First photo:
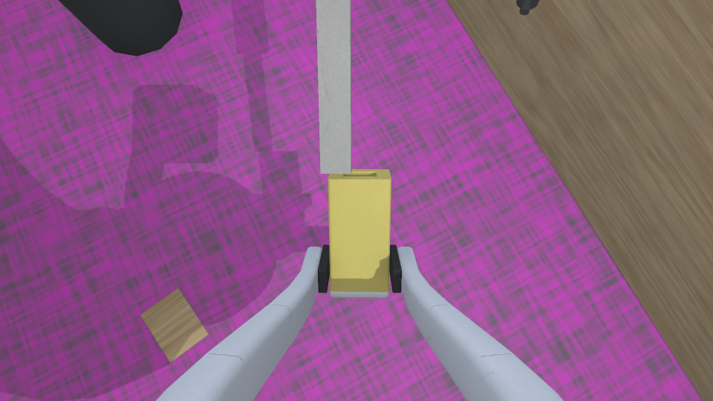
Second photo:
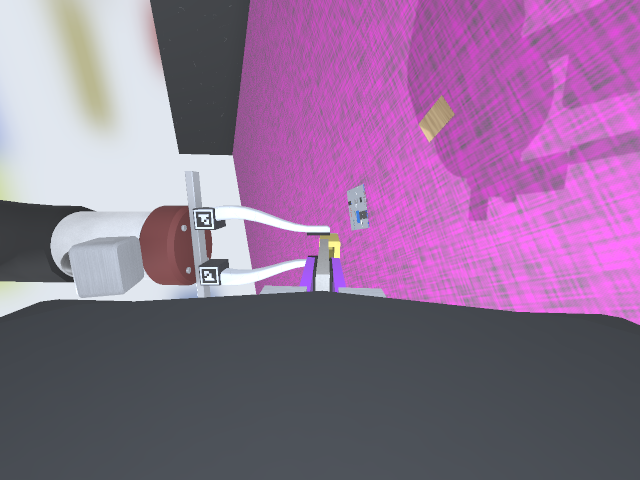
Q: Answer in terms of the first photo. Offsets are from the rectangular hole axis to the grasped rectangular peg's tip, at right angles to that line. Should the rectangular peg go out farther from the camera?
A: Yes
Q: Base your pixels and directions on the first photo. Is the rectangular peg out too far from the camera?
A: No
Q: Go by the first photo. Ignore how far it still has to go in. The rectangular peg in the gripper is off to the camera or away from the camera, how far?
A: To the camera, 3.6 mm.
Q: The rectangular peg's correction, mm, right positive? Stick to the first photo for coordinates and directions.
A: 6.9 mm
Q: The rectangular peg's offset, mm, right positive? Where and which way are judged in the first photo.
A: -6.9 mm
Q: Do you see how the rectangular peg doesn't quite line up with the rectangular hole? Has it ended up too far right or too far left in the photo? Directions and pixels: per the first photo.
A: It's ended up too far left.
